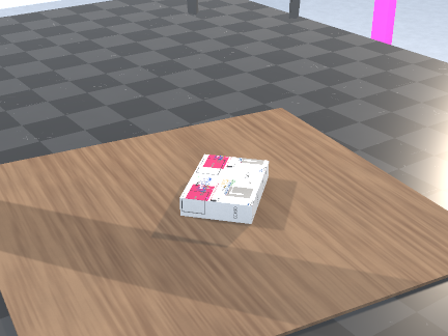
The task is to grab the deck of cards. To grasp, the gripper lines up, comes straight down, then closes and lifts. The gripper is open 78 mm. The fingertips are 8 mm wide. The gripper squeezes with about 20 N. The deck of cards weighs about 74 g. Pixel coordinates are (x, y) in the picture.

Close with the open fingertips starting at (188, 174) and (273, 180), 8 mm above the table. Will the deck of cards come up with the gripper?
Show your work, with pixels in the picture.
Way in: clear.
The fingers overlap it by 9 mm from their tips.
Width at the pads: 61 mm
Once gripped, the pads press on it head-on.
Weight: about 74 g
Center of mass: (226, 186), 20 mm horizontally from the middle of where it's gripped
The pads can hold that.
Answer: Yes
